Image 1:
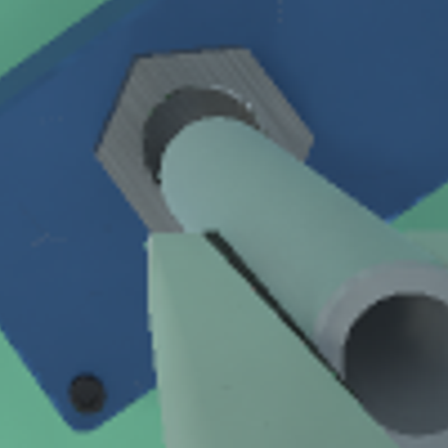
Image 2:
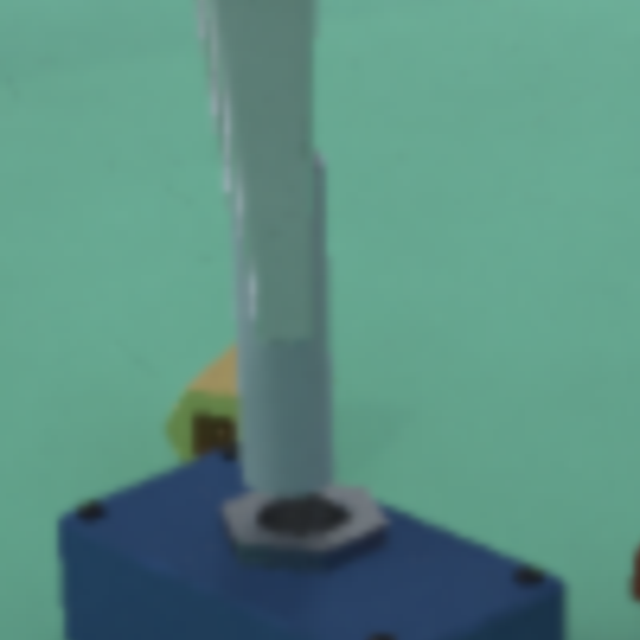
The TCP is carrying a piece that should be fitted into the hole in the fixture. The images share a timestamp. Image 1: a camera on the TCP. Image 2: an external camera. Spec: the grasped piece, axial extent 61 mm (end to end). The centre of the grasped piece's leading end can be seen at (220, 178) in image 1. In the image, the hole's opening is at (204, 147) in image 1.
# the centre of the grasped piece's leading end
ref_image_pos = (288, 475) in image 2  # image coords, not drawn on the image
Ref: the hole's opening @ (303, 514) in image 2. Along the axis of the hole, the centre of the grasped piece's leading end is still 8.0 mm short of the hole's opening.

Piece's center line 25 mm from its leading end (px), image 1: (277, 233)
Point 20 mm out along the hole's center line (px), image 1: (236, 182)
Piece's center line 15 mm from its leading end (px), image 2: (285, 399)
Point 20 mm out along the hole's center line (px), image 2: (299, 411)
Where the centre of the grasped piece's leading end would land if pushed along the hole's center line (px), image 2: (290, 516)
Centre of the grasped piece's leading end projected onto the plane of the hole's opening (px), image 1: (208, 164)
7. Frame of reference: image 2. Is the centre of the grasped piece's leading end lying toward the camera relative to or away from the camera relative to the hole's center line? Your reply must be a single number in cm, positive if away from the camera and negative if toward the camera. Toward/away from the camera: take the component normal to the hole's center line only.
-0.1
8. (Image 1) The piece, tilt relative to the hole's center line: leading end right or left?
Left
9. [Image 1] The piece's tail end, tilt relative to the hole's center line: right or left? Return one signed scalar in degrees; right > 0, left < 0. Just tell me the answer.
2
